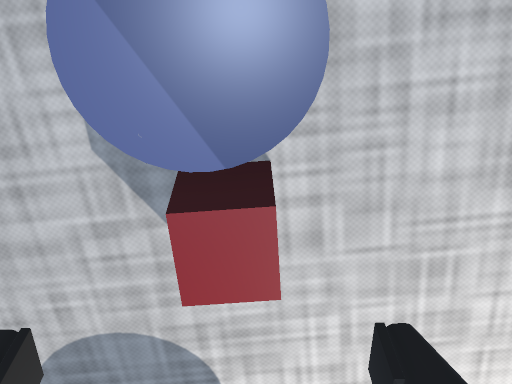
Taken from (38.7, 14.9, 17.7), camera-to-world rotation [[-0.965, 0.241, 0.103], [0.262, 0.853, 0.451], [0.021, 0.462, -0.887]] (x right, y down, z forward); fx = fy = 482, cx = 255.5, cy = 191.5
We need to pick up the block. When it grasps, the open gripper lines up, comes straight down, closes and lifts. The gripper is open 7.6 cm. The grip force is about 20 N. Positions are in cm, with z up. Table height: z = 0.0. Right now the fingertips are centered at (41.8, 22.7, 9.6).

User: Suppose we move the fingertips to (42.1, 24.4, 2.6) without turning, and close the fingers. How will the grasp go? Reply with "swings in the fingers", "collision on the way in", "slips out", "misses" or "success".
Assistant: success
